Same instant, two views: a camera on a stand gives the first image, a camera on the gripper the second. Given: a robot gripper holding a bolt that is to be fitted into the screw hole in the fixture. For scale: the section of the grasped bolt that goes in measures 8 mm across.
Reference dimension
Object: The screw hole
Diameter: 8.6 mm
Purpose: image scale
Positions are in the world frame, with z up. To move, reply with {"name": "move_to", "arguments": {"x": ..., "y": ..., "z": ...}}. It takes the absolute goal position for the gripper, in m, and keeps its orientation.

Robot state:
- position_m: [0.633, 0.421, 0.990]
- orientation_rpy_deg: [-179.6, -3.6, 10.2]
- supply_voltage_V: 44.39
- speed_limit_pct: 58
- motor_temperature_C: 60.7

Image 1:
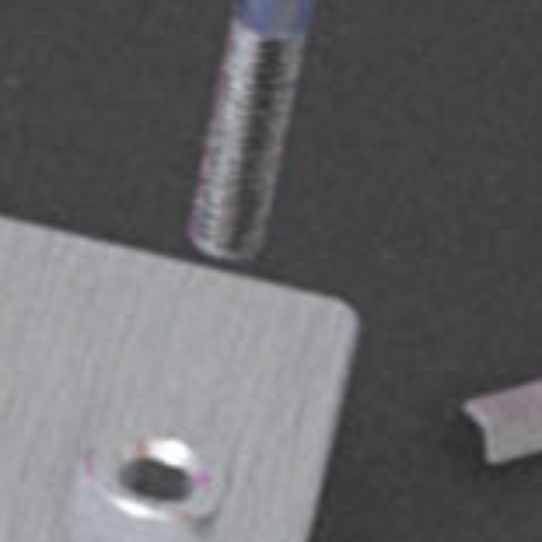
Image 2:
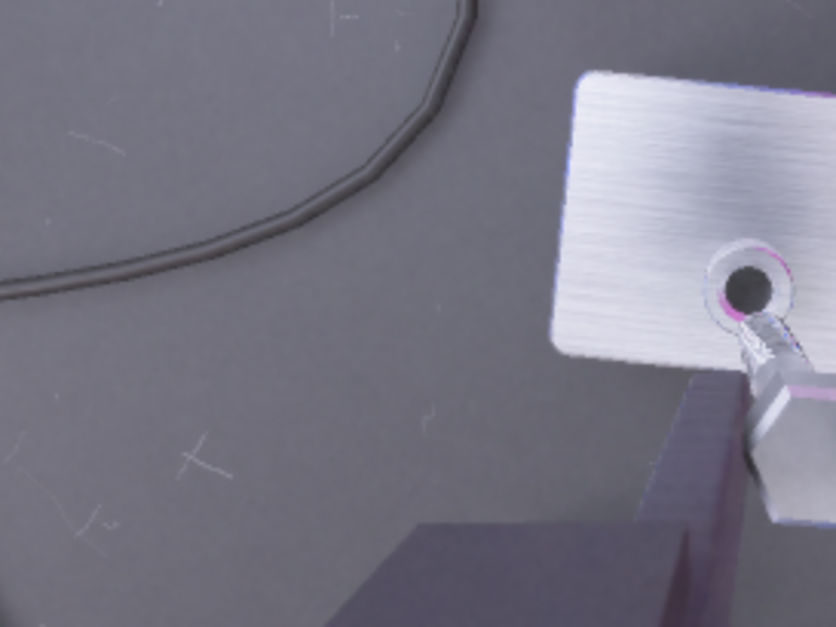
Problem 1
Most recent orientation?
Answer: [-179.6, -3.6, 10.2]

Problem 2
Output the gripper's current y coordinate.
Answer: 0.421

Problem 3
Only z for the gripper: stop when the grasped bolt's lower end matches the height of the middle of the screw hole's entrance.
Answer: {"name": "move_to", "arguments": {"x": 0.633, "y": 0.421, "z": 0.960}}

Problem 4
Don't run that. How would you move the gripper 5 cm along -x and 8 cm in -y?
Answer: {"name": "move_to", "arguments": {"x": 0.583, "y": 0.341, "z": 0.990}}
